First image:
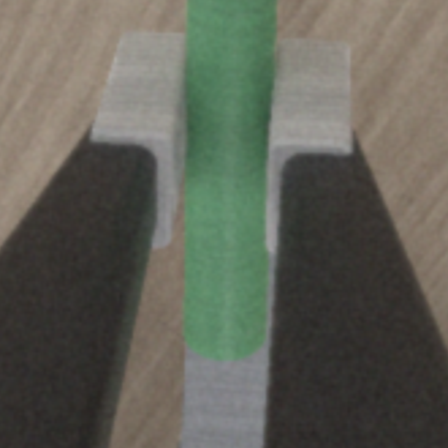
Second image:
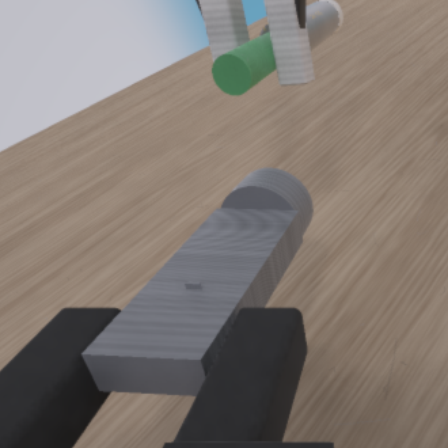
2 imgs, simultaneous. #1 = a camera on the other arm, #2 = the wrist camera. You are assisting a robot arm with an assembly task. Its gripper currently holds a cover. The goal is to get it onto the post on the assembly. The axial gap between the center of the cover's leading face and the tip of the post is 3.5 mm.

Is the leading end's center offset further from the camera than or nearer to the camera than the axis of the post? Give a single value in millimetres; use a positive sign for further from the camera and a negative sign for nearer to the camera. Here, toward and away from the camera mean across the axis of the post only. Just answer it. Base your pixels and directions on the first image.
33.0
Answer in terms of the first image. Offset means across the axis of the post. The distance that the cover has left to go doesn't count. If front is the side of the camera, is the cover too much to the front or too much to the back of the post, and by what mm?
Too much to the back, 33.0 mm.
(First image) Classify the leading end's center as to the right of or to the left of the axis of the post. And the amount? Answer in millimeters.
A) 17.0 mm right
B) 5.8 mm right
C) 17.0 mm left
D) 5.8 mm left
B
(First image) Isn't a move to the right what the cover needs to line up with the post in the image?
No
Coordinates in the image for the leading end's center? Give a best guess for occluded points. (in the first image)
(274, 191)
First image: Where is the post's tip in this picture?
(225, 332)
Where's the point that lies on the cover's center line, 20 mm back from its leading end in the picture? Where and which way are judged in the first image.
(263, 310)
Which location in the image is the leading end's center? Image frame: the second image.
(276, 204)
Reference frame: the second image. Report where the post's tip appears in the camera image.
(231, 75)
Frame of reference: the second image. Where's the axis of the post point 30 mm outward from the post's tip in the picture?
(183, 104)
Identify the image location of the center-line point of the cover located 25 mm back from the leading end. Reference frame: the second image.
(245, 245)
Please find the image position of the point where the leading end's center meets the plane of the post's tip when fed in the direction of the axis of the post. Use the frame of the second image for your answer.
(279, 199)
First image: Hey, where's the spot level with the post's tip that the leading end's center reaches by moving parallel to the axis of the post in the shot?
(275, 169)
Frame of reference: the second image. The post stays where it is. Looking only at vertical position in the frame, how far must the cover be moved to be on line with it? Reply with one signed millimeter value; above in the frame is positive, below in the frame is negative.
+32.8 mm
